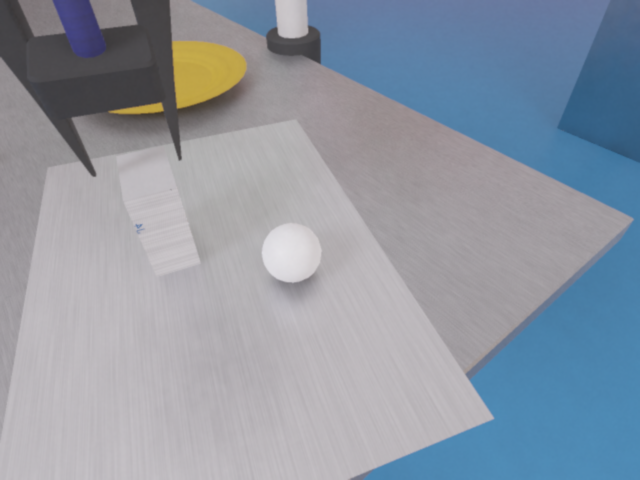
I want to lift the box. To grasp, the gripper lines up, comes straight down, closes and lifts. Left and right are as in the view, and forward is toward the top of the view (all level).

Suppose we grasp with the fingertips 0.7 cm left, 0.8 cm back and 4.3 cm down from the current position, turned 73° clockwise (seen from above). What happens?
A finger hits the box on the way in.
